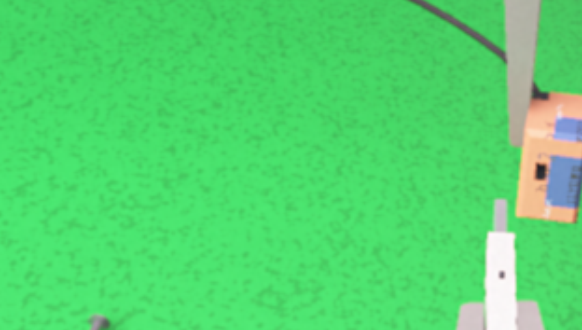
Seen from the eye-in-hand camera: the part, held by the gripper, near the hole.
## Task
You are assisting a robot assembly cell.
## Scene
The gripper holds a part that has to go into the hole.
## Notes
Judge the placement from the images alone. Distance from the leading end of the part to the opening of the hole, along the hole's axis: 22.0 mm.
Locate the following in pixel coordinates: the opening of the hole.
x=540, y=171
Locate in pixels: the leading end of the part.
x=499, y=207
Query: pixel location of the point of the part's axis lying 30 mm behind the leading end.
x=500, y=298
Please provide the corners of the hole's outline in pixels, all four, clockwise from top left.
x=535, y=162, x=547, y=163, x=545, y=181, x=533, y=179
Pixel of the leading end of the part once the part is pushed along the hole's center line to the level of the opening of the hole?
x=510, y=157
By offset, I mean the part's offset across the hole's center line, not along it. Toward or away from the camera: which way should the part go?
Away from the camera
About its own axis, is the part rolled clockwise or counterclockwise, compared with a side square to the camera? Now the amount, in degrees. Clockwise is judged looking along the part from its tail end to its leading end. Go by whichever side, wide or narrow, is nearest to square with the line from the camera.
Can't tell exactly from this view: probably between 27° clockwise and 1° counterclockwise. I'd look again from closer, or from another side.
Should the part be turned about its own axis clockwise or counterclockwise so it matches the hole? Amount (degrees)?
Unclear from this view: somewhere between 12° clockwise and 16° counterclockwise. I'd look again from closer, or from another side.
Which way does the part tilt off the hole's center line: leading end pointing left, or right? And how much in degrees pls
Left, 7°
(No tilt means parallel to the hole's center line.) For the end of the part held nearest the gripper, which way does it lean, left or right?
right
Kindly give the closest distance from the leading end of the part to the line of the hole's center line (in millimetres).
8.5 mm
